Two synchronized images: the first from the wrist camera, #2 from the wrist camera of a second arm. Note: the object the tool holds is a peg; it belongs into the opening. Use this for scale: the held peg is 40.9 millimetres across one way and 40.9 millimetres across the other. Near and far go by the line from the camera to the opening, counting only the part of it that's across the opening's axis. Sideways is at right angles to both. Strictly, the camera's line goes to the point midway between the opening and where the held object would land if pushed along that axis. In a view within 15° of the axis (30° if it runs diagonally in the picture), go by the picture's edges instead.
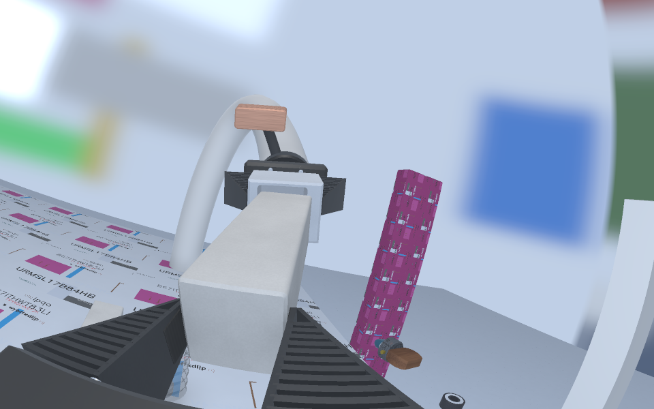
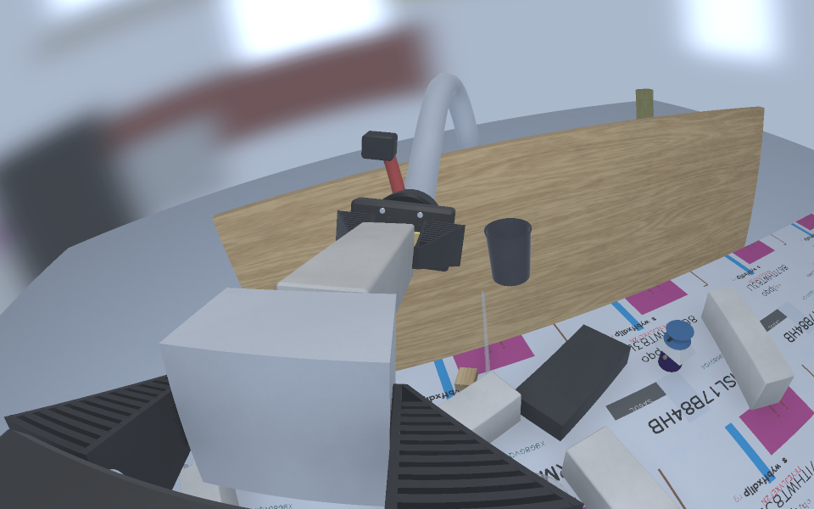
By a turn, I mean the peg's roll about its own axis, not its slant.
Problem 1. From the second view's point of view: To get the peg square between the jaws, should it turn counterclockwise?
No

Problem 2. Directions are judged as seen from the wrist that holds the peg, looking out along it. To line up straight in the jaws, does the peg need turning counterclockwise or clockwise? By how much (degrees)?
Counterclockwise, 4°

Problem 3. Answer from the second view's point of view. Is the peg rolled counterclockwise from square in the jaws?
Yes
